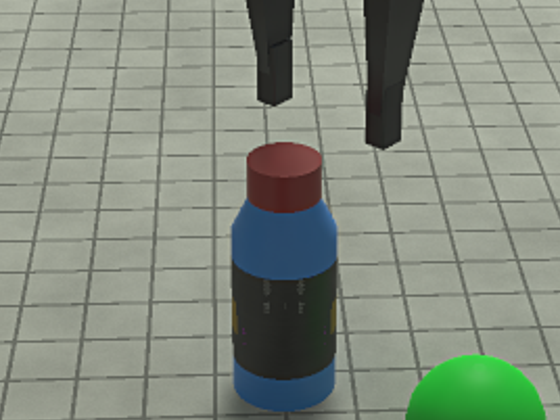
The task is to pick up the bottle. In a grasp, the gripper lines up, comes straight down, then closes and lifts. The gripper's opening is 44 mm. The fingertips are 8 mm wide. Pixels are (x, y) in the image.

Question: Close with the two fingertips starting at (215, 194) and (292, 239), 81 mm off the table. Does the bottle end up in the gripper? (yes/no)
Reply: no
